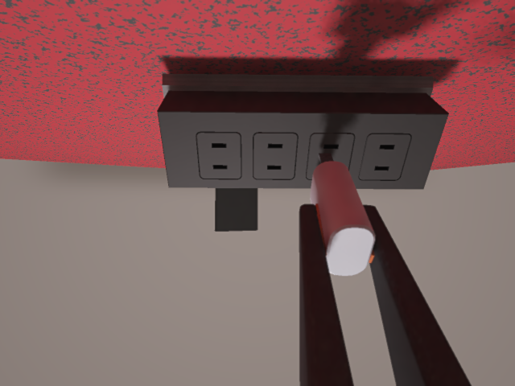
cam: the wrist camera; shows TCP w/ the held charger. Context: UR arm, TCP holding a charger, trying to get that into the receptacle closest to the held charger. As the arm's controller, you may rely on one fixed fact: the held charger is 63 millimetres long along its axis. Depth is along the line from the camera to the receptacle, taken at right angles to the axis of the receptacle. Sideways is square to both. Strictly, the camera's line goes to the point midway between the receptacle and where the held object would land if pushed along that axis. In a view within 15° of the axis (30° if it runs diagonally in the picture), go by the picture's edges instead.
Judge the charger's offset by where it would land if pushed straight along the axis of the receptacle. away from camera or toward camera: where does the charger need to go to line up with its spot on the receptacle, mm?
toward camera, 1.9 mm
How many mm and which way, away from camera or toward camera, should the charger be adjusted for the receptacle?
1.9 mm toward the camera.
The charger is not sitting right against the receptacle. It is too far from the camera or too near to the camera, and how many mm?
Too far from the camera, by 1.9 mm.
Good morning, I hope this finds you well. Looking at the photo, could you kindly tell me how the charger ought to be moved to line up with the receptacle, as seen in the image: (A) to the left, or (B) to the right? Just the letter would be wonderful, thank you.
B
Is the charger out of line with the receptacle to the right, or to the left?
left
